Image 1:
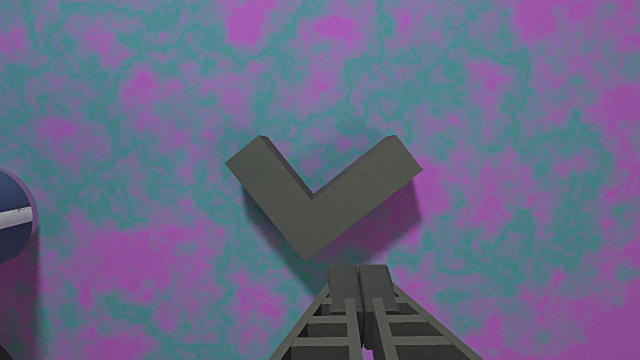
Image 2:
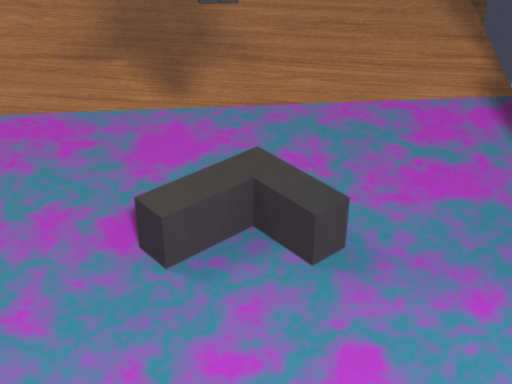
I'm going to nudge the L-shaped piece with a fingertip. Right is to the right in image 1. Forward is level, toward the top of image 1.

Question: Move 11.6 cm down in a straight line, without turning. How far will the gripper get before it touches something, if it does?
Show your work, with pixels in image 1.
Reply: Path of the gripper's tip: (357, 282) to (340, 214)
Height above the table: 12.3 cm to 0.7 cm
After 9.1 cm, a finger hits the L-shaped piece at (338, 233).
Answer: About 9.1 cm
